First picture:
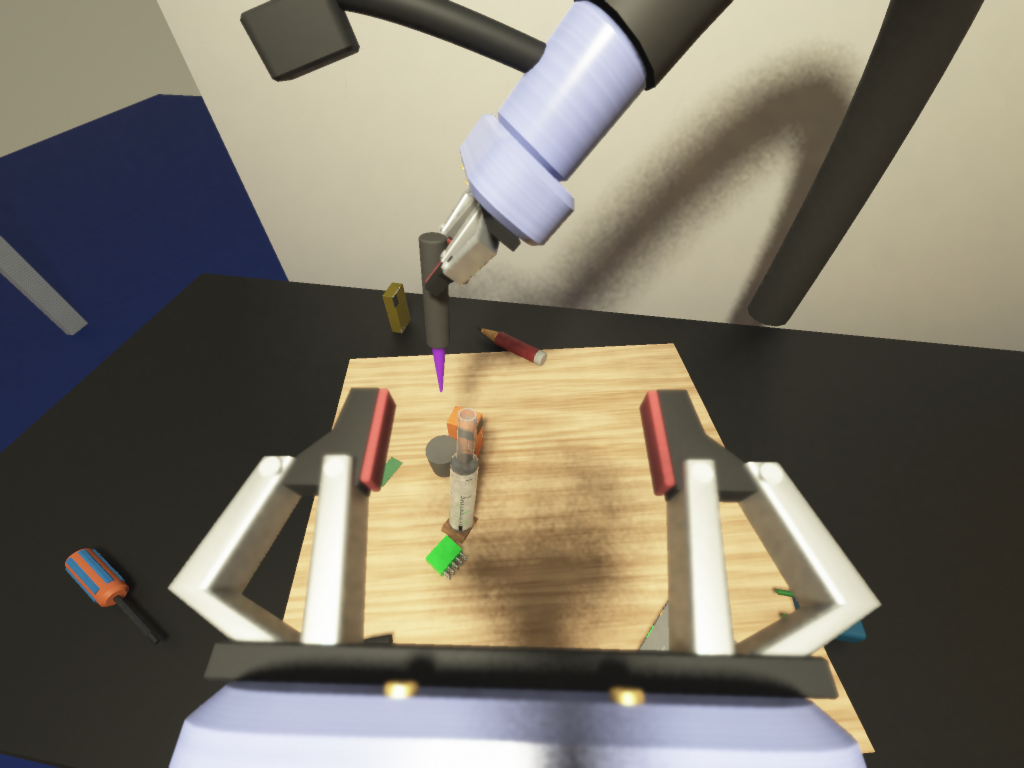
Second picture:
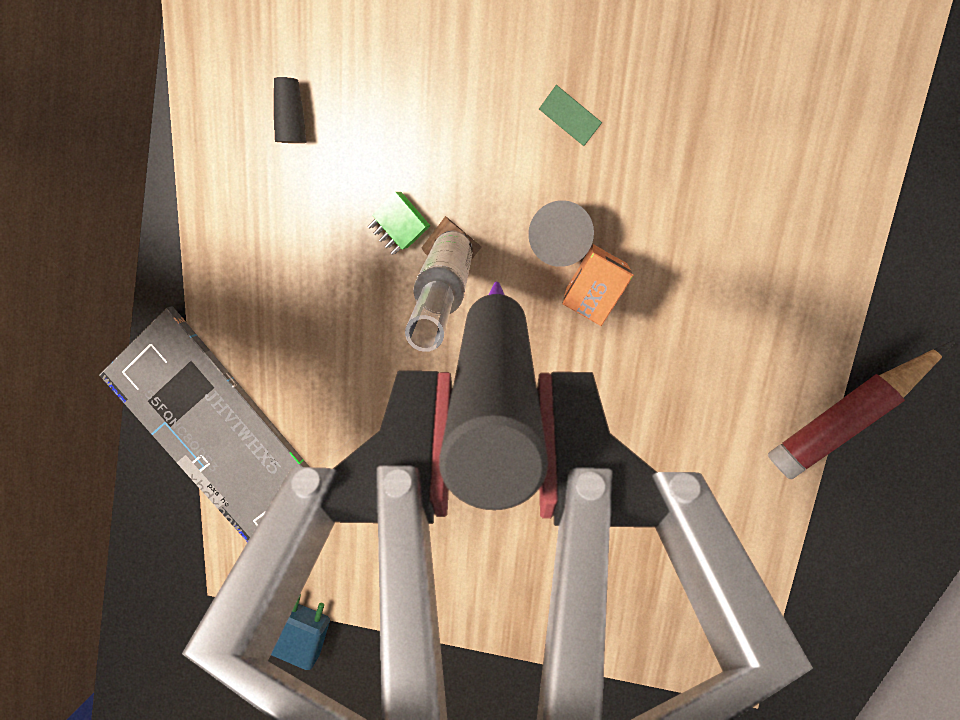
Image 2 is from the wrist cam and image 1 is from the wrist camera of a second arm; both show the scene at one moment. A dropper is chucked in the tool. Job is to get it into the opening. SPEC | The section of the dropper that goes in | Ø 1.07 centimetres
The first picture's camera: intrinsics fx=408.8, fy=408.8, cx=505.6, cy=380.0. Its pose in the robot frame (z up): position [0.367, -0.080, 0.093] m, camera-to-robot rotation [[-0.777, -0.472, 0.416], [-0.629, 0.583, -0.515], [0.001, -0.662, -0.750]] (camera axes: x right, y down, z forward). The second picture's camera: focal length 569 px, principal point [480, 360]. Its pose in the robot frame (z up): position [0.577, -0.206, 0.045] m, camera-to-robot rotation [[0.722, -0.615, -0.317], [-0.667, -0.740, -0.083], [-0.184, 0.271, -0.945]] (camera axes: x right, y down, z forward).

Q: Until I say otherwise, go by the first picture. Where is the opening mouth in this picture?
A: [467, 414]
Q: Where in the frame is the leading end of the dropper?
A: [441, 391]
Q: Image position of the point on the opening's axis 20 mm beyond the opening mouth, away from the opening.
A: [468, 394]
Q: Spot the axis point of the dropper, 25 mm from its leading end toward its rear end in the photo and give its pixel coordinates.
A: [439, 365]
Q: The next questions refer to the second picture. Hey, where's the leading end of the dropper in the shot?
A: [496, 284]
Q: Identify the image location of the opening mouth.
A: [424, 333]
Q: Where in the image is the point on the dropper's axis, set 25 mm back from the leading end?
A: [496, 303]
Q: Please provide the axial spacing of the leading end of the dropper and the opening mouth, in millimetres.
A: 0
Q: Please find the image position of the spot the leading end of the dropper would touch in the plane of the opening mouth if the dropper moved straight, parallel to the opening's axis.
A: [496, 284]
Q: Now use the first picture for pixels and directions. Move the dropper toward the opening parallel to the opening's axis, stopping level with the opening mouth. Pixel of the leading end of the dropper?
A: [441, 391]
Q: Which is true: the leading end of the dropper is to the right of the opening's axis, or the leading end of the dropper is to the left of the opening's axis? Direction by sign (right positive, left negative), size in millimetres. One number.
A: -20
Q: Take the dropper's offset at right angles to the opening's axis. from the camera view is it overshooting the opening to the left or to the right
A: to the left
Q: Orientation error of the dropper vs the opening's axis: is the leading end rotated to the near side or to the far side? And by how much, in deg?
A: 0 deg
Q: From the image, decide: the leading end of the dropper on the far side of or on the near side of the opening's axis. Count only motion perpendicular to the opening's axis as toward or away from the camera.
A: Far side
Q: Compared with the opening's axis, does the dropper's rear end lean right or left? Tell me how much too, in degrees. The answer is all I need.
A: 3 deg left
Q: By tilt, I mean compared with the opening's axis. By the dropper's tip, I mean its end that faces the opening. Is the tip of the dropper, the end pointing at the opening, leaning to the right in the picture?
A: Yes
